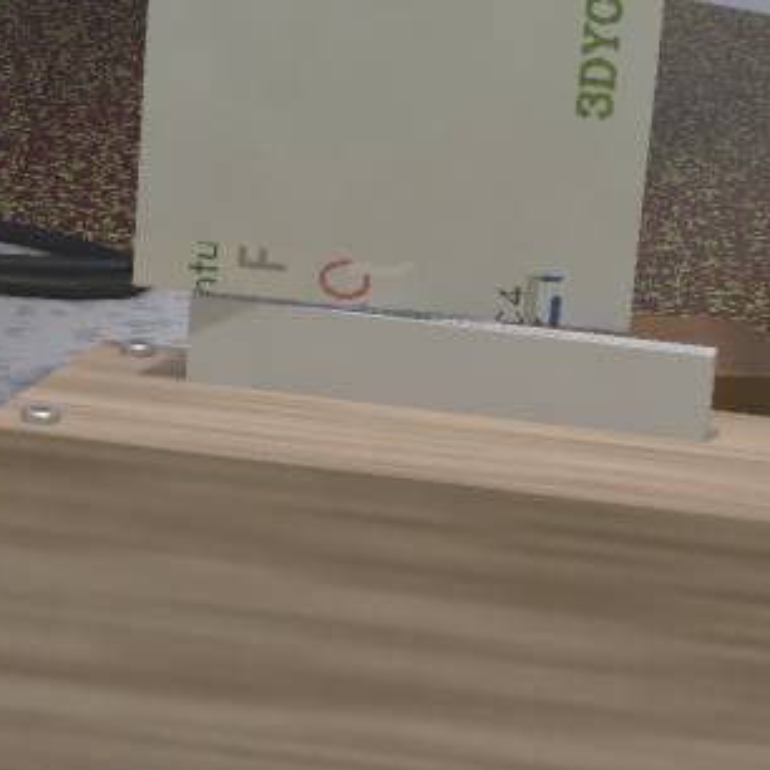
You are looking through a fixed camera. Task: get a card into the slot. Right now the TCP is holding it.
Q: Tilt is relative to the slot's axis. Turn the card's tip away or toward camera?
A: toward
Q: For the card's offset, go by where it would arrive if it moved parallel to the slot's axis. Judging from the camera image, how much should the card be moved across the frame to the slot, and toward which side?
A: 7.8 mm toward the right
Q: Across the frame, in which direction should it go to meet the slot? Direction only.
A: right
